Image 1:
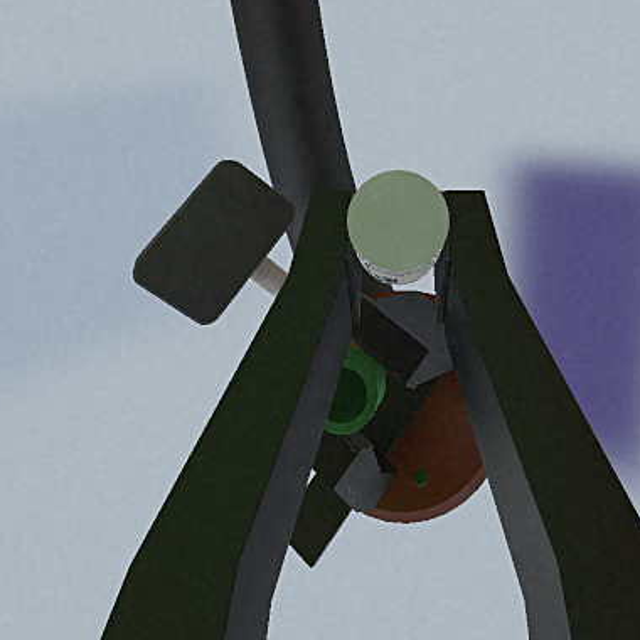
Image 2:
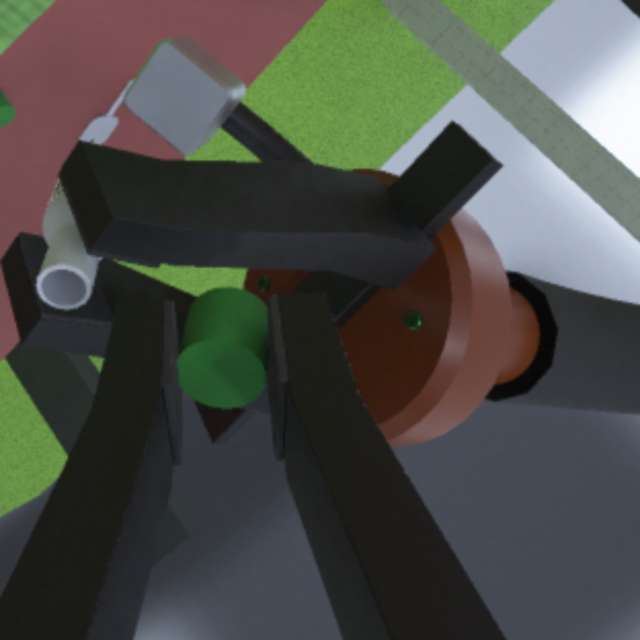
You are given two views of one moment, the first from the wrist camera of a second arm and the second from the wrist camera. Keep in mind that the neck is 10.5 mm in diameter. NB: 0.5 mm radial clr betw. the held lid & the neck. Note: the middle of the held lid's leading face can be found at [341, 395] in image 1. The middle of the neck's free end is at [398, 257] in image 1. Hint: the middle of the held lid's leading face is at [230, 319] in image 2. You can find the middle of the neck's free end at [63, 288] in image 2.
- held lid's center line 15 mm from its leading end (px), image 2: [220, 374]
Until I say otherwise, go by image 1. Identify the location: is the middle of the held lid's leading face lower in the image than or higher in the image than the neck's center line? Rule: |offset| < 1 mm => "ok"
lower
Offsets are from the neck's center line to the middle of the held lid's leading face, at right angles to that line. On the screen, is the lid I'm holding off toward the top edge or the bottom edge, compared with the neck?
bottom
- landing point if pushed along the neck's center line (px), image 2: [229, 315]
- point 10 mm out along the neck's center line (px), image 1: [398, 263]
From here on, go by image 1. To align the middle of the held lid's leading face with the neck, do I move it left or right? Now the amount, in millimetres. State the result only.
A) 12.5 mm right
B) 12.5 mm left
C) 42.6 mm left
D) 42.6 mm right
A
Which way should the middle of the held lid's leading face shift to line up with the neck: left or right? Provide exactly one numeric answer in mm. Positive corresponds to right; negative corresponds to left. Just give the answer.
+12.5
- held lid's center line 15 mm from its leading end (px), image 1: [353, 382]
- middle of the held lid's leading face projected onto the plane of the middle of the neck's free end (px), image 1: [341, 395]
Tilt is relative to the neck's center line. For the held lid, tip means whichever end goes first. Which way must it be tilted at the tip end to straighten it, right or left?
right
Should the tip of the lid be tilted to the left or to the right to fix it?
The tip should be tilted to the right.
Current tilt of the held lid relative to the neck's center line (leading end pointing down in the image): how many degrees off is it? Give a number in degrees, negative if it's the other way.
+7
